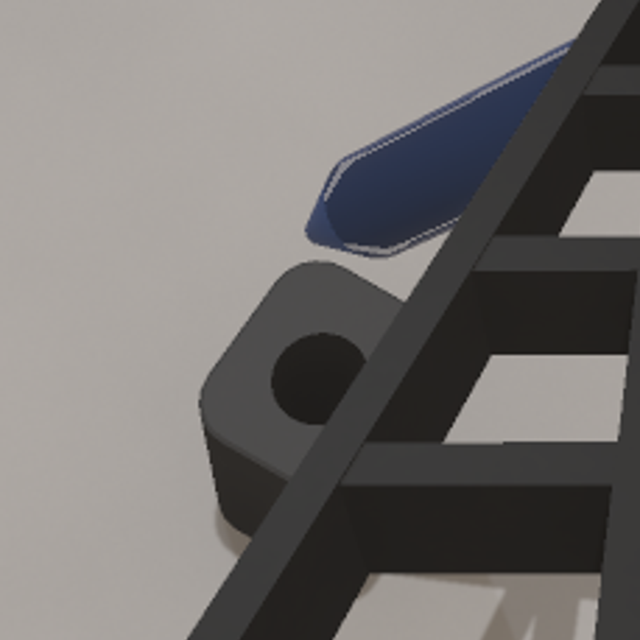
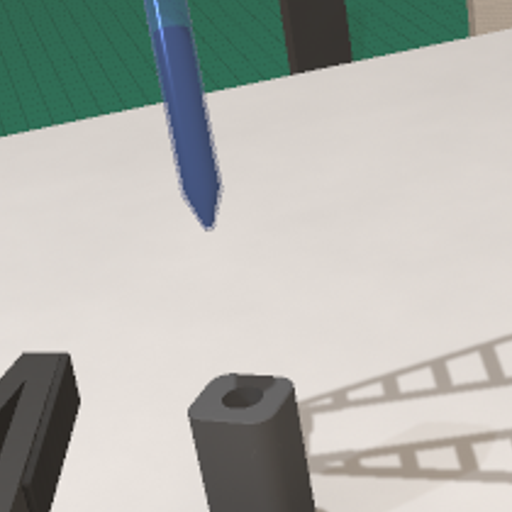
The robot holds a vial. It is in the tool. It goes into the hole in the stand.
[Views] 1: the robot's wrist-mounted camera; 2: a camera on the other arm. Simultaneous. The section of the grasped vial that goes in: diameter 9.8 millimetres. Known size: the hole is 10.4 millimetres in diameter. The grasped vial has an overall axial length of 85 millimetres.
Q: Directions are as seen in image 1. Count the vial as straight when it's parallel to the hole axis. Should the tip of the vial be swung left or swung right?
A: It should be swung right.
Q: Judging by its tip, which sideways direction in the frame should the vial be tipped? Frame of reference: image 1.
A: Right
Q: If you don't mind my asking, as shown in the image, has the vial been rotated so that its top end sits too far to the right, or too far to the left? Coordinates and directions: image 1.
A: Its top end sits 33° too far to the right.
